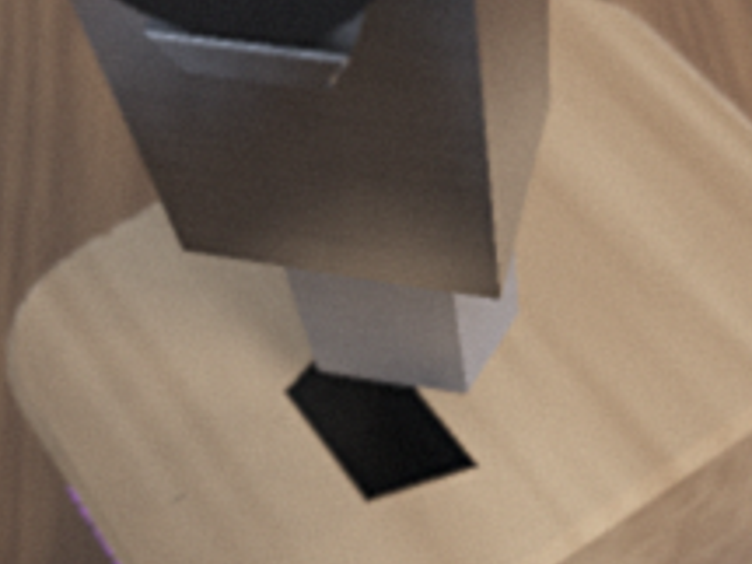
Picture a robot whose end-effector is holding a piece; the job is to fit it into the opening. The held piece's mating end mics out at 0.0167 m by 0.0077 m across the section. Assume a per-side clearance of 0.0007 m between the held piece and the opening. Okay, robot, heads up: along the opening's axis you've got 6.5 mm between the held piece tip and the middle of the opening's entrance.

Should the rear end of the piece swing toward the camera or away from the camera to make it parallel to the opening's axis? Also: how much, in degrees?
Away, 2°
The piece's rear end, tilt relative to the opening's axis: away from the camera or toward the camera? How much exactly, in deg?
Toward, 2°
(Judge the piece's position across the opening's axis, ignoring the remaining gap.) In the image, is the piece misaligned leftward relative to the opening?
No
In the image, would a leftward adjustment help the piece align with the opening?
Yes
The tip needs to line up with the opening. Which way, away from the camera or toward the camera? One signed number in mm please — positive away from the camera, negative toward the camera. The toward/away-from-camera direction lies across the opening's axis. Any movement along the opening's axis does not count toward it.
-1.6
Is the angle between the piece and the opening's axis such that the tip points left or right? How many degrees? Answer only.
Left, 1°
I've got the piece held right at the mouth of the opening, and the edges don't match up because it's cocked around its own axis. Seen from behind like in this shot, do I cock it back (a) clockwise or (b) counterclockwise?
a
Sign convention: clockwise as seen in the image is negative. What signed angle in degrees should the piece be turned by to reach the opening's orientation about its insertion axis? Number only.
-43
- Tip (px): (404, 342)
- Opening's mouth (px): (370, 416)
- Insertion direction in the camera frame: [0.10, 0.42, 0.90]
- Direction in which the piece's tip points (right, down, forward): [0.07, 0.39, 0.92]
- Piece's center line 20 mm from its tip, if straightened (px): (363, 173)
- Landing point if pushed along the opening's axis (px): (415, 386)
